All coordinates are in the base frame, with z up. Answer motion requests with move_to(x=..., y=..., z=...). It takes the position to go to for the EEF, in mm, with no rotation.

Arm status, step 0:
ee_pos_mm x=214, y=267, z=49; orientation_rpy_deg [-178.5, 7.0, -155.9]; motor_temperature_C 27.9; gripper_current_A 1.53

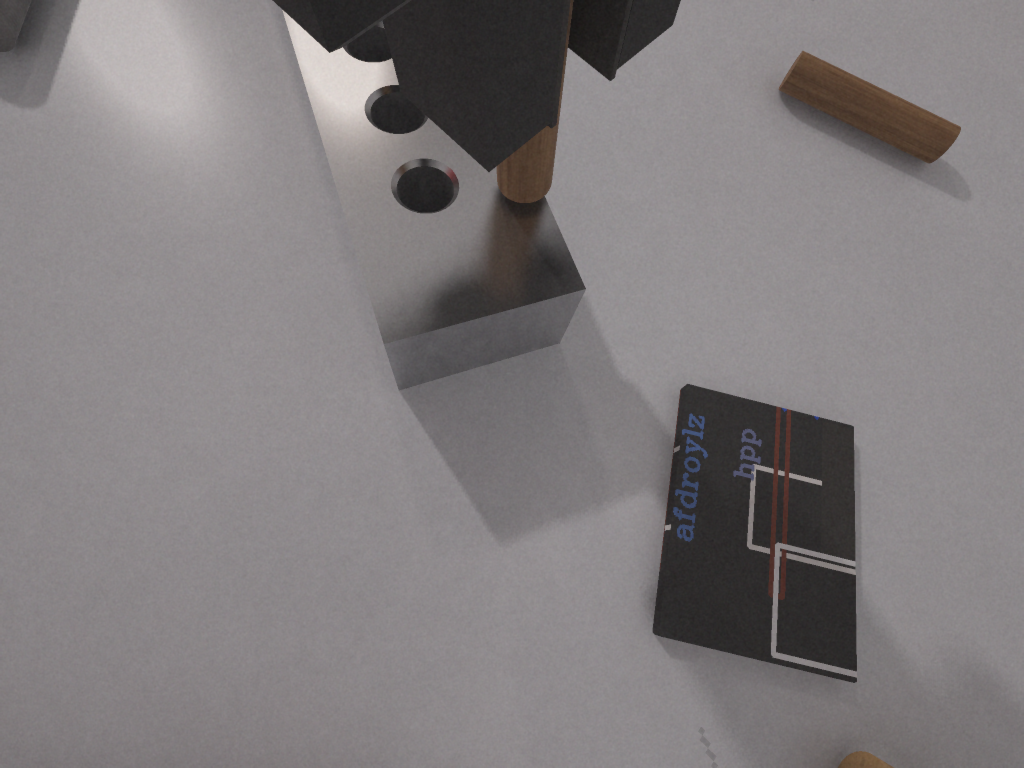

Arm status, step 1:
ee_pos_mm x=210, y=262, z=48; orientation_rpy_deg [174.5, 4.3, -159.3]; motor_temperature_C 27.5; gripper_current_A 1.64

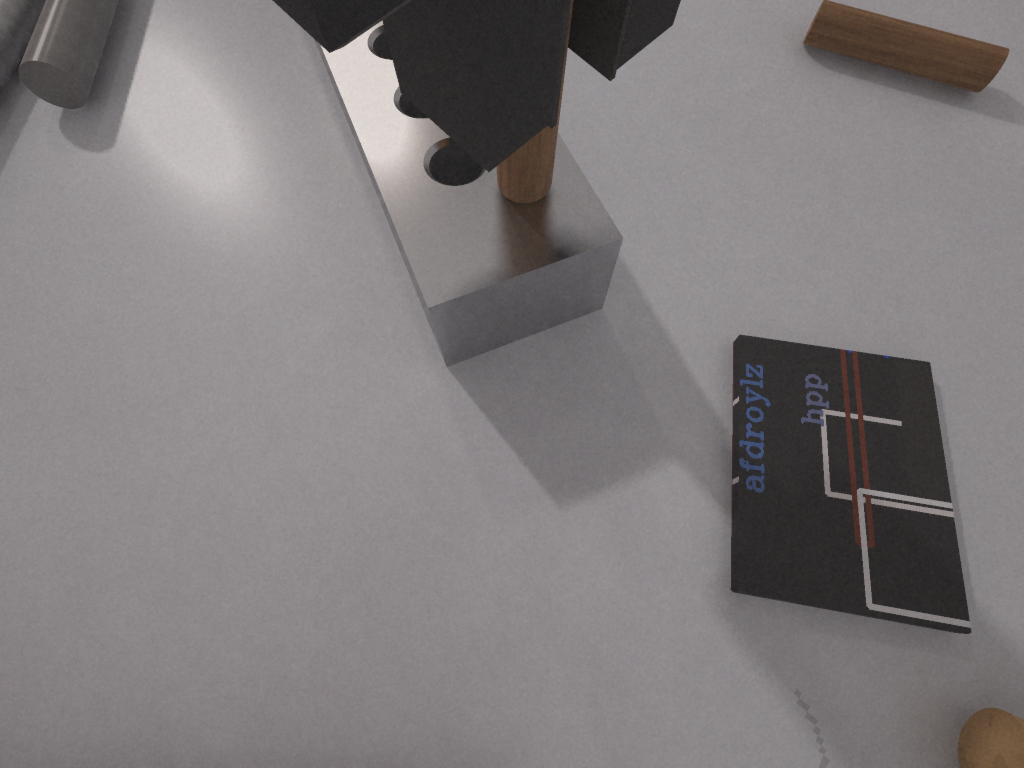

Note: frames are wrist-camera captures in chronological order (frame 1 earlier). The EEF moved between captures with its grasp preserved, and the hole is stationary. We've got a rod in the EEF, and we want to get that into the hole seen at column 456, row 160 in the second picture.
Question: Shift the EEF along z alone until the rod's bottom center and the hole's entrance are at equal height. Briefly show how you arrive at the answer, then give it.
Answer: Now at x=210, y=262, z=48
Move by x=0, y=0, z=-1
x: 210 + 0 = 210
y: 262 + 0 = 262
z: 48 - 1 = 47
Answer: move_to(x=210, y=262, z=47)

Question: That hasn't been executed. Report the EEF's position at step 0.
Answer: x=214, y=267, z=49
